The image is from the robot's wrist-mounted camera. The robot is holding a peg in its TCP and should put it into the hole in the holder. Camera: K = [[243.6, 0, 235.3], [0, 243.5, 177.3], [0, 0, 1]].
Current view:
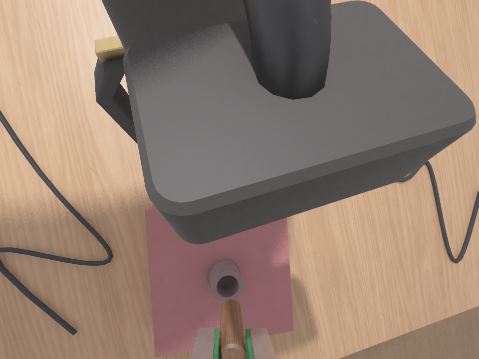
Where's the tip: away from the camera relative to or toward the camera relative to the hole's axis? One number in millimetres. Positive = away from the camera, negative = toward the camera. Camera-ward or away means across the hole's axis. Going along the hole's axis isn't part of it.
7.3

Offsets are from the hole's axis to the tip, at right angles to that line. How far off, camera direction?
7.3 mm too far from the camera.

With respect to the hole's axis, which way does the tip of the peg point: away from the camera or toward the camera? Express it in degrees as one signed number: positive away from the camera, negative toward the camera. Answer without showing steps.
3.0

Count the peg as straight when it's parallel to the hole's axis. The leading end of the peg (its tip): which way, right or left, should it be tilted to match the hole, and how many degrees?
Left, 7.9°

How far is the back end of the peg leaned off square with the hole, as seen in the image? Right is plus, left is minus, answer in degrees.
-7.9°
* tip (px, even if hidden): (230, 308)
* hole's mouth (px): (227, 286)
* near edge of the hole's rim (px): (224, 276)
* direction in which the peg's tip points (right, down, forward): [-0.04, 0.00, 1.00]
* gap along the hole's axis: 17.0 mm
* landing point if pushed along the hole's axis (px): (227, 297)
